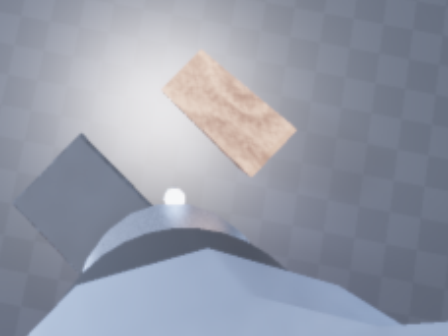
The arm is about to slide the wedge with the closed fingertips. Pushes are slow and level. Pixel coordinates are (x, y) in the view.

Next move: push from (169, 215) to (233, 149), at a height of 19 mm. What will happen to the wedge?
It slides, and turns counterclockwise by about 15° (seen from above).
